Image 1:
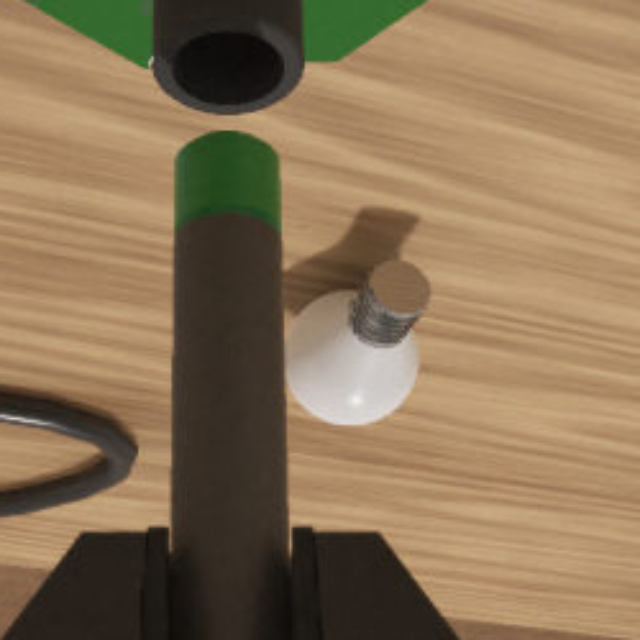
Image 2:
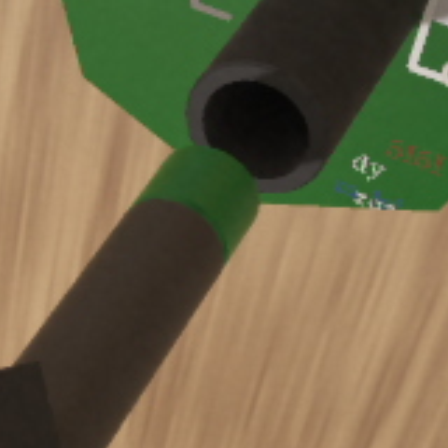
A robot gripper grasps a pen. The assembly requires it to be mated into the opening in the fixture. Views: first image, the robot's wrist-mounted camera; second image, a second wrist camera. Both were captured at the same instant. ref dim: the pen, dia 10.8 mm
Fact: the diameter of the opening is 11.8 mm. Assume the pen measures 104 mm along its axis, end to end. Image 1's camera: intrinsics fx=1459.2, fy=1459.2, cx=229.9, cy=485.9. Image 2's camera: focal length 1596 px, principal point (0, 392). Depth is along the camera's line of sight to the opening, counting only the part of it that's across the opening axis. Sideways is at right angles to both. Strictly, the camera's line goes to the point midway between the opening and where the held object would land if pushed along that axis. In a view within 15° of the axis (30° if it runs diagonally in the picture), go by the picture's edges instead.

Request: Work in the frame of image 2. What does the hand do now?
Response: It's lined up and straight, so guide it straight in.
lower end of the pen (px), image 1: (227, 157)
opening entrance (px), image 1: (228, 69)
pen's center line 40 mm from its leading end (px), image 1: (229, 521)
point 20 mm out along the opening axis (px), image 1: (228, 232)
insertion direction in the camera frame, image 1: [0.00, -0.92, 0.39]
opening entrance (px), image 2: (255, 130)
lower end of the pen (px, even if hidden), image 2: (212, 186)
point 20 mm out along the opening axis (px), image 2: (177, 239)
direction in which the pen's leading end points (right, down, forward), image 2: [0.46, -0.63, 0.62]
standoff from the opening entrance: 10.8 mm
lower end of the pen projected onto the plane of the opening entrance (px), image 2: (252, 129)
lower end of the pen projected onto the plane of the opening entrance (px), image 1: (227, 71)
